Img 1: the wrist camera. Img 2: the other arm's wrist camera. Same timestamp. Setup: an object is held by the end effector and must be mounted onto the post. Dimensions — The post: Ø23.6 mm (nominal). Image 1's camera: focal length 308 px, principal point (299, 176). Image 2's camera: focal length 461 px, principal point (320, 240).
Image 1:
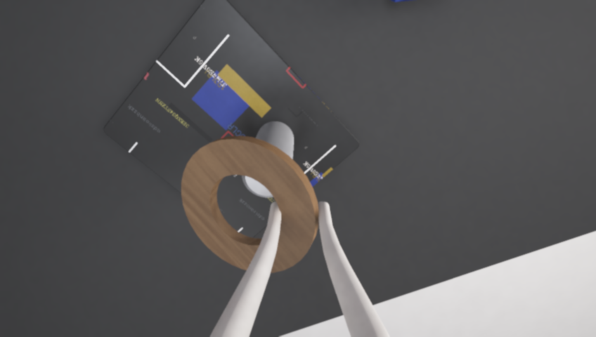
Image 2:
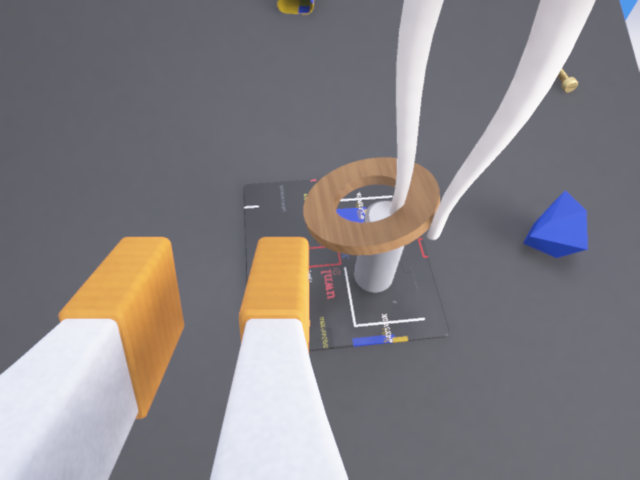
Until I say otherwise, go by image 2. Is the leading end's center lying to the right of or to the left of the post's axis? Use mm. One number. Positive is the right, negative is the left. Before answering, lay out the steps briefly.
Leading end at (371, 206), post at (388, 216)
Gap along the axis ≈ 11.4 mm
Pushed straight on, it lands at (368, 220)
Its miss has a component of 18.9 px to the left
Scale that way ≈ 2.02 px/mm
Offset = 18.9 / 2.02 = 9.4 mm
Answer: -9.4
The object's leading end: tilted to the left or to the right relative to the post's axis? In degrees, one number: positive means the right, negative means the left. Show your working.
Leading end at (371, 206)
10 mm back along its center line: (367, 190)
If it were straight, that would be at (373, 193)
The difference has a component of 6.5 px to the left
At about 2.18 px/mm, that's 6.5 / 2.18 = 3.0 mm
Its tail end leans asin(3.0 / 10) = 17° that way, so its leading end points to the right
Answer: 17
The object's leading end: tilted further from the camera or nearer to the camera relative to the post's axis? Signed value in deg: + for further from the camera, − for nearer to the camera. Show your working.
Leading end at (371, 206)
10 mm back along its center line: (367, 190)
If it were straight, that would be at (373, 193)
The difference has a component of 2.4 px further from the camera
At about 1.66 px/mm, that's 2.4 / 1.66 = 1.4 mm
Its tail end leans asin(1.4 / 10) = 8° that way, so its leading end points nearer to the camera
Answer: -8
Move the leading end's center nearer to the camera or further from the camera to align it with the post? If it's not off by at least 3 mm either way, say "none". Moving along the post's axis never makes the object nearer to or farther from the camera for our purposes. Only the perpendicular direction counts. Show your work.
Image 2: leading end at (371, 206), post at (388, 216)
Image 1: leading end at (250, 205), post at (266, 177)
Let g be the gap along the axis, d the offset away from image 2's camera, and s the offset to the right in image 2
s ≈ -9.4 mm
In image 2 it looks 2.4 mm out along the axis: 0.62 g + 0.79 d + 0.03 s = 2.4
In image 1 it looks 14.0 mm out along the axis: 0.42 g - 0.72 d - 0.56 s = 14.0
Solving: g = 11.3 mm, d = -5.5 mm
Answer: further
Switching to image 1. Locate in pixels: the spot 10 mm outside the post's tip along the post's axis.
(264, 186)
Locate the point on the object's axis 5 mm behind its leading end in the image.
(244, 210)
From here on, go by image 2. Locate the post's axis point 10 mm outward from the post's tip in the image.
(391, 204)
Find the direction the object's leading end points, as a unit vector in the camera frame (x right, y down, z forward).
[0.22, 0.71, 0.67]
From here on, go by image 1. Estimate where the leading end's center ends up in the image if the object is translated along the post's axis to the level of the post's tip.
(253, 193)
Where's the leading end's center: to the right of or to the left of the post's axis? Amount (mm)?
left, 3.7 mm
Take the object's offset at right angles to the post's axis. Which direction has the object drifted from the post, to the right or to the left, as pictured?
It has drifted to the left.
